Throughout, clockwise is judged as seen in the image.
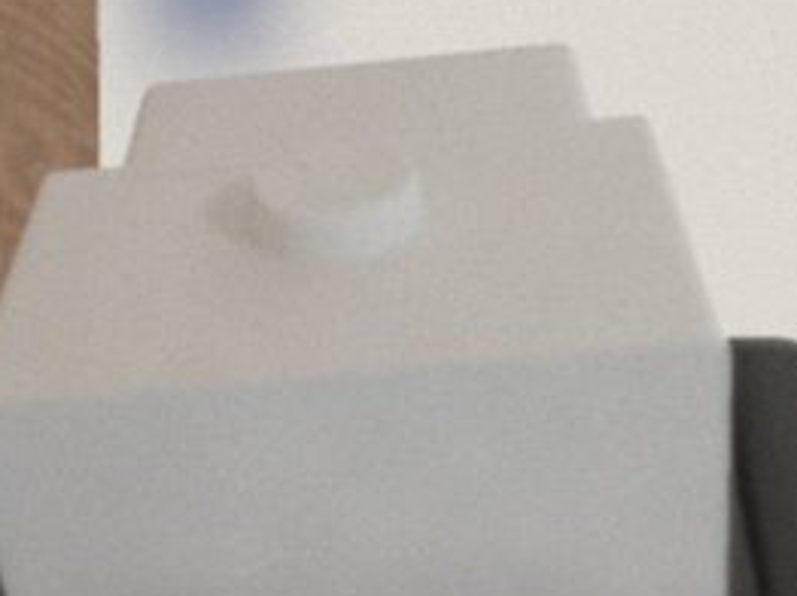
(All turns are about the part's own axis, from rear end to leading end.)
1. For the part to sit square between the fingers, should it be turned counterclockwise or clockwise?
clockwise

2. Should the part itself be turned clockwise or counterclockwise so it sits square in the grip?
clockwise
